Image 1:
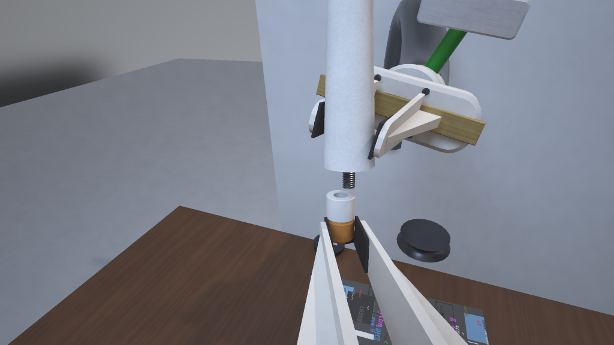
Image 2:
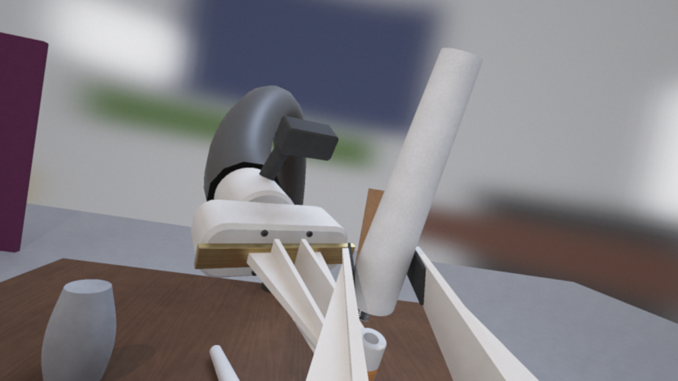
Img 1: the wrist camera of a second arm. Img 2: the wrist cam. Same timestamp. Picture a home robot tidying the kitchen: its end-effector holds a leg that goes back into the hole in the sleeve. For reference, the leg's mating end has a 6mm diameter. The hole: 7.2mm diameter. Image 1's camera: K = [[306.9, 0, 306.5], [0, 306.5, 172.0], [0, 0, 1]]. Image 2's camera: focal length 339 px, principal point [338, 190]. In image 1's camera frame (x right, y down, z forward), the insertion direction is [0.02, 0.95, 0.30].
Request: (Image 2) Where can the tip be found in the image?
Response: [362, 317]
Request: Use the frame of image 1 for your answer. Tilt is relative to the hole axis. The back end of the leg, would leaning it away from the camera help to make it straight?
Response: No
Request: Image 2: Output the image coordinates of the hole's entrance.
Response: [371, 338]
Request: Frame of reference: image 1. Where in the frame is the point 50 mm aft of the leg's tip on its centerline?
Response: [349, 74]
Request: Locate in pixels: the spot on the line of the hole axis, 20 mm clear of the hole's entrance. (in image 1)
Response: [341, 155]
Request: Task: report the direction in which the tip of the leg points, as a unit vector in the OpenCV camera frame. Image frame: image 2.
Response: [-0.29, 0.92, 0.28]
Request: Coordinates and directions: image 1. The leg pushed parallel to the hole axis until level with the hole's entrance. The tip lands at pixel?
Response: [348, 200]
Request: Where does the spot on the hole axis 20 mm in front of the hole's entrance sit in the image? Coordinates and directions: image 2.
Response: [384, 300]
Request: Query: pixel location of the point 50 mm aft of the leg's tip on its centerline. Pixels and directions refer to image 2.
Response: [399, 219]
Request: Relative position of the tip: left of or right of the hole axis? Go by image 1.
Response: right
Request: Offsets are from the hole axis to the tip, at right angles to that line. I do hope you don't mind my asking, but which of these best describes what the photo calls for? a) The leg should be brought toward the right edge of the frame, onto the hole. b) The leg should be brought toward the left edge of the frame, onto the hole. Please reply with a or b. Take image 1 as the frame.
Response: b
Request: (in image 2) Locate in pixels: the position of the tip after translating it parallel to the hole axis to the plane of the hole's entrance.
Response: [358, 328]
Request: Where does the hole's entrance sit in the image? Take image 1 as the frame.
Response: [340, 194]
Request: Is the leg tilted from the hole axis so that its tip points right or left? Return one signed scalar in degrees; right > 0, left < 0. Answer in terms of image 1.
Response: +1
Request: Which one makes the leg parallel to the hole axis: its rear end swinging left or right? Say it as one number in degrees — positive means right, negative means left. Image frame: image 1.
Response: +1
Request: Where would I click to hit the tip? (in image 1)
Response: [348, 187]
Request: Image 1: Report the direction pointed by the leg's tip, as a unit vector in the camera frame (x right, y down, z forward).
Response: [0.03, 0.97, 0.26]
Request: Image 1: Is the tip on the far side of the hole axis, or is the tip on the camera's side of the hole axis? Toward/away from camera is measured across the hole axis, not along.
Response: camera's side
